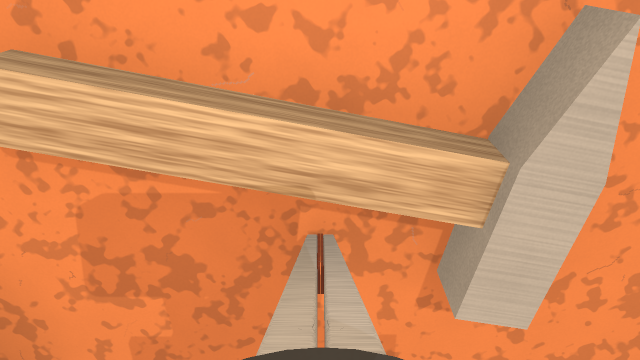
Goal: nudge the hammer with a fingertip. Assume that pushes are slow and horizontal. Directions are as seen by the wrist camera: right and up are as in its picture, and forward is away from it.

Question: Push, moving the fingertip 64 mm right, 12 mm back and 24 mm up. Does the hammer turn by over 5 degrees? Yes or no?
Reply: No

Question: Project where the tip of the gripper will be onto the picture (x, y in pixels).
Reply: (524, 177)

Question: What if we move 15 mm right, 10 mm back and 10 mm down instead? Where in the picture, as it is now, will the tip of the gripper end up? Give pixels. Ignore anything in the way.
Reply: (367, 283)

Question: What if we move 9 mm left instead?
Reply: (292, 246)
